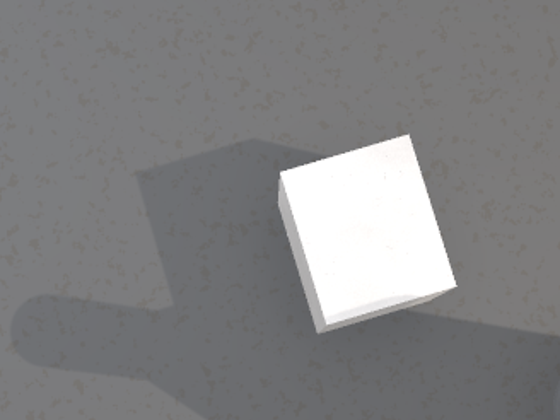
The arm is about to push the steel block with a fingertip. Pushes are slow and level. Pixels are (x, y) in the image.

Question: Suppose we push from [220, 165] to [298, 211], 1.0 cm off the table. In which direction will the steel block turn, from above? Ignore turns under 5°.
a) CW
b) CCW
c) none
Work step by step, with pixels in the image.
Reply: In the image, it goes mostly right.
The center of mass is at [359, 241]. Projected to the push's height, it's at [355, 247].
The push's line passes through the center of mass.
Pushing right, through the center of mass, slides it with almost no turn.
Answer: c
